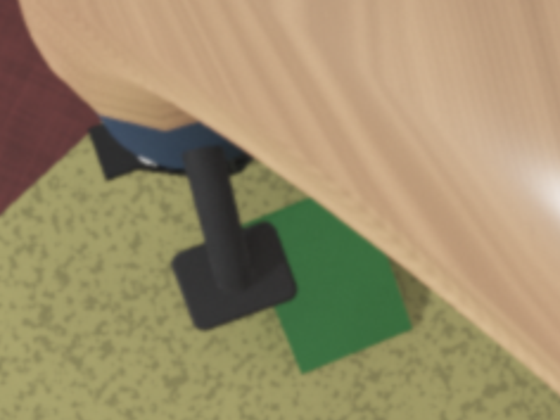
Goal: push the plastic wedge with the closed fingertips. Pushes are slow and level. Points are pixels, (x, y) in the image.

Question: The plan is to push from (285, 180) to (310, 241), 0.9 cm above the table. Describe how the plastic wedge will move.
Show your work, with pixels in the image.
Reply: In the image, it goes mostly down.
The center of mass is at (321, 262).
The push's line passes through the center of mass.
Pushing down, through the center of mass, slides it with almost no turn.
Answer: It slides along with almost no turn.
